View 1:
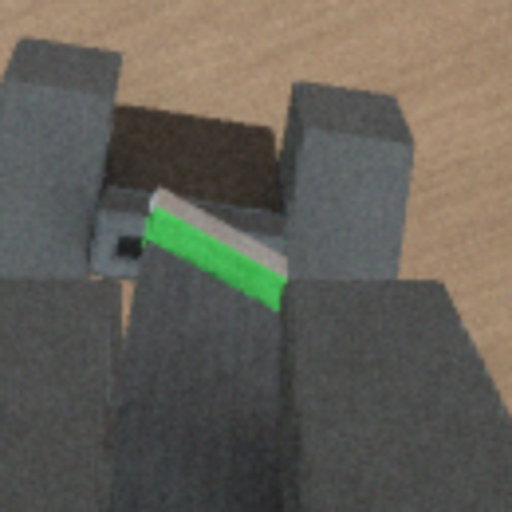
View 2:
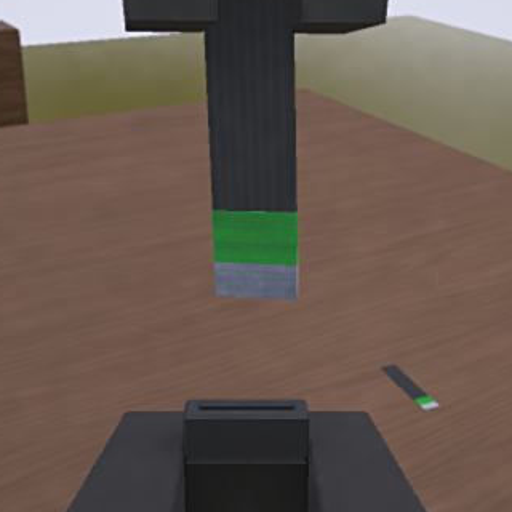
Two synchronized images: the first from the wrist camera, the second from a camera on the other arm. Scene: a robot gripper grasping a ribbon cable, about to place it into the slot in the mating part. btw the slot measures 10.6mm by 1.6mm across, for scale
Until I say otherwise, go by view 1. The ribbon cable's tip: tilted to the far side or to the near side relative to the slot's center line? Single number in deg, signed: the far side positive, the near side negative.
0
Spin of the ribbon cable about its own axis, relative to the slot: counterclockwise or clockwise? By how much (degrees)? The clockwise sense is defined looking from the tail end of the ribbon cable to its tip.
21° clockwise
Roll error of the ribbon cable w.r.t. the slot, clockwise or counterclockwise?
Clockwise
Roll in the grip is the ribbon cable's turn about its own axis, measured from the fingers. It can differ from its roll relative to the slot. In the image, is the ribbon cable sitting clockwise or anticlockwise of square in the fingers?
clockwise
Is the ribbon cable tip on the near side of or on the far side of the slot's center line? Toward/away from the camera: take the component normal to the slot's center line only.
Near side
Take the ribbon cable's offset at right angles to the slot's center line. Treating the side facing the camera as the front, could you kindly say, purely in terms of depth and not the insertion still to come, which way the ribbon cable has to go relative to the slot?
Toward the back
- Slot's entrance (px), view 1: x=187, y=258
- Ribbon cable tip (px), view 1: x=219, y=229
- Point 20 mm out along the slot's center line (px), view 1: x=184, y=367
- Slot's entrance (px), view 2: x=246, y=406
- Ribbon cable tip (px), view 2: x=256, y=296
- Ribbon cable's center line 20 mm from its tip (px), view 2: x=251, y=119
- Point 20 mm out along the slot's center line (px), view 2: x=246, y=231
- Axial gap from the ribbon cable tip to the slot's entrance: 11.2 mm
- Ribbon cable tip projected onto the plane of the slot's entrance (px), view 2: x=256, y=386
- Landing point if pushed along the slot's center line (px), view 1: x=218, y=177
